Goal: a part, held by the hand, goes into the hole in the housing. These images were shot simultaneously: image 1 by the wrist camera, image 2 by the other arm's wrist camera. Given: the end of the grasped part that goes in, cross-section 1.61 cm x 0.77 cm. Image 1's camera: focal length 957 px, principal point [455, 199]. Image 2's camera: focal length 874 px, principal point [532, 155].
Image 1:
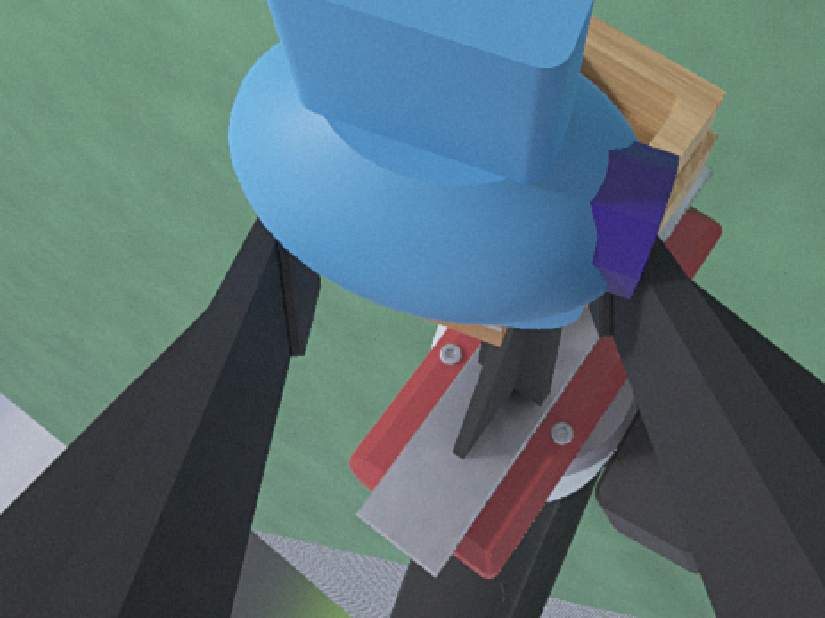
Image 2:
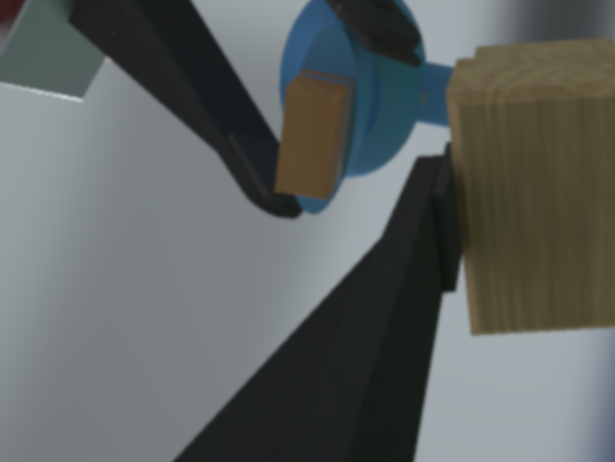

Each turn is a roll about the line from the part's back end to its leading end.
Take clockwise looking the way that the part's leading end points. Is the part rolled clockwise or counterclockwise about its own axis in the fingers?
clockwise
